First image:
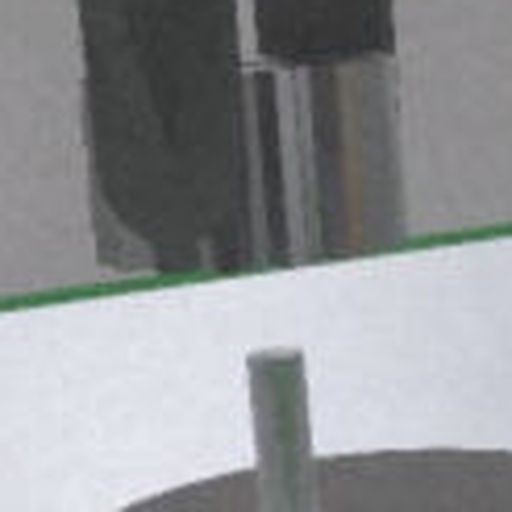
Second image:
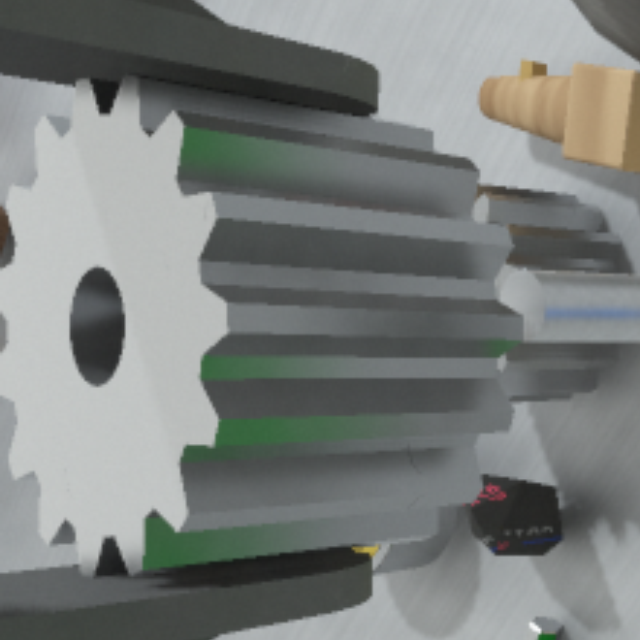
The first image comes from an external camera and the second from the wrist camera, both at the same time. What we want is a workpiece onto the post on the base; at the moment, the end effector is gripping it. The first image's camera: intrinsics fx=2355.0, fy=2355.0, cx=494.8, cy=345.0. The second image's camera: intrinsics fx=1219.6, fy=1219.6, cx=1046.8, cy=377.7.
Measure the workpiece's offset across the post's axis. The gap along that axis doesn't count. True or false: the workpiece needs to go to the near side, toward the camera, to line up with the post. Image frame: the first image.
False
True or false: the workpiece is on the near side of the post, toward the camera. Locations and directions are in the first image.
True
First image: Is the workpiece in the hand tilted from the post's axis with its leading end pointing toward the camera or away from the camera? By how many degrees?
1 deg toward
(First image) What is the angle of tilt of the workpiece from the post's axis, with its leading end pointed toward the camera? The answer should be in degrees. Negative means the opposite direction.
1
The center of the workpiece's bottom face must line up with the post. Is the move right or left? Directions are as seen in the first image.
right
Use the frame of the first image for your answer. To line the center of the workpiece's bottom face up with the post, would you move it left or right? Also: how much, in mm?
1.3 mm right
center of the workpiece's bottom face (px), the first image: [252, 250]
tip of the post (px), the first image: [274, 352]
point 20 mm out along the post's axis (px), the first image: [257, 177]
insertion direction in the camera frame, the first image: [0.08, 0.98, 0.20]
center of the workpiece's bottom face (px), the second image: [389, 334]
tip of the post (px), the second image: [521, 306]
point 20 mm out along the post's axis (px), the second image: [291, 301]
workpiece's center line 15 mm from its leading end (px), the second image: [185, 328]
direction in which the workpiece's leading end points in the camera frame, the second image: [0.51, 0.00, 0.86]
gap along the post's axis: 12.3 mm
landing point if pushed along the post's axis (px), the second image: [521, 334]
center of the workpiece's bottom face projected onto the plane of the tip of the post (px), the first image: [263, 357]
